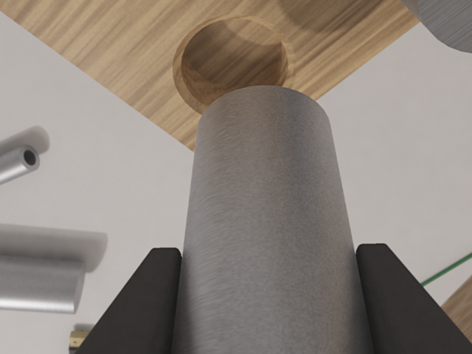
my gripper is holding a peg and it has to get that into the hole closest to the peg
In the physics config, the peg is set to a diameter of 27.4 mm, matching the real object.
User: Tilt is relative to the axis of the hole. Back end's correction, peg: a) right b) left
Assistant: a
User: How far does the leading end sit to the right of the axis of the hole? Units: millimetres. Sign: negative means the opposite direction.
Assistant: 4.9
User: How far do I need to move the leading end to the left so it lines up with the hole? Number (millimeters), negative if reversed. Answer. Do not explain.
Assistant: 4.9
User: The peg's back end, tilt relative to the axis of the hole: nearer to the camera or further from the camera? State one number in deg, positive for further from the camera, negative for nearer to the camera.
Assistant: 9
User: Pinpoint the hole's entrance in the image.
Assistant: (235, 72)
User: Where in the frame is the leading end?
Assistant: (263, 136)
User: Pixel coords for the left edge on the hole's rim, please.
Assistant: (181, 78)
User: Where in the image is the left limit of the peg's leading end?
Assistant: (197, 139)
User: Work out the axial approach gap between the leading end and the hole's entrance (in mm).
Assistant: 27.0
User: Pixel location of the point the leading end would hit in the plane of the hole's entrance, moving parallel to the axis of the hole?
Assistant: (254, 71)
